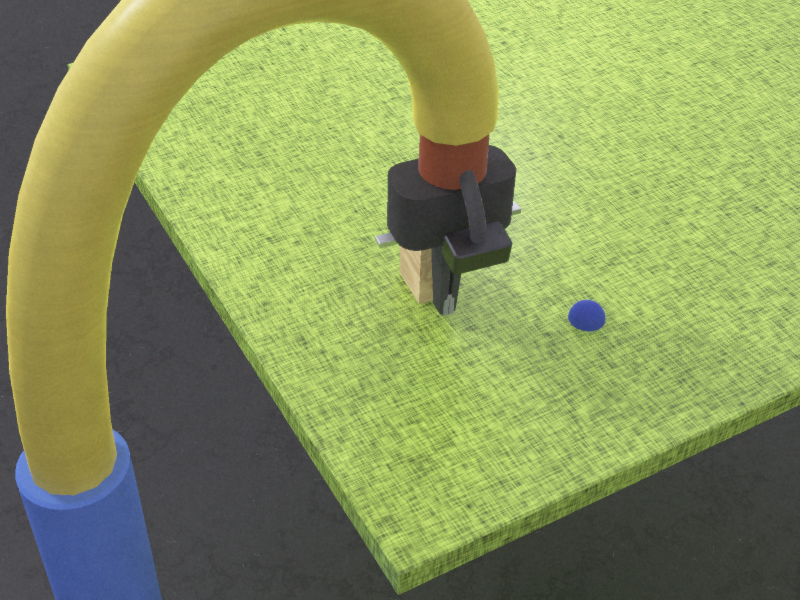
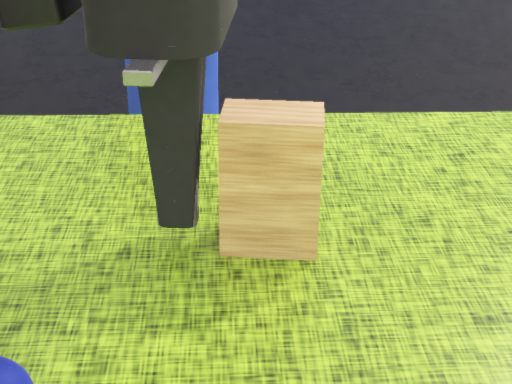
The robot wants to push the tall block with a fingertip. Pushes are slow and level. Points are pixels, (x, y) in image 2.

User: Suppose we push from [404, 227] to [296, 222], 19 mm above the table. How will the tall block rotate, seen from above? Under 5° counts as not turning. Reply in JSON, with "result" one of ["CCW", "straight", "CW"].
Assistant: {"result": "CW"}
